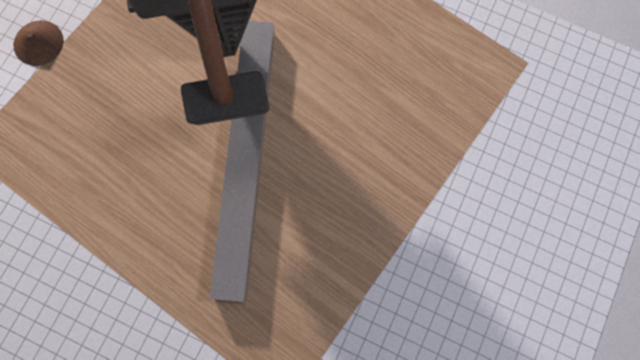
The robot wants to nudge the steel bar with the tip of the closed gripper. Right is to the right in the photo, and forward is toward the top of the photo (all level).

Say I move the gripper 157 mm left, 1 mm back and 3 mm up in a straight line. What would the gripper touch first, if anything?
Nothing
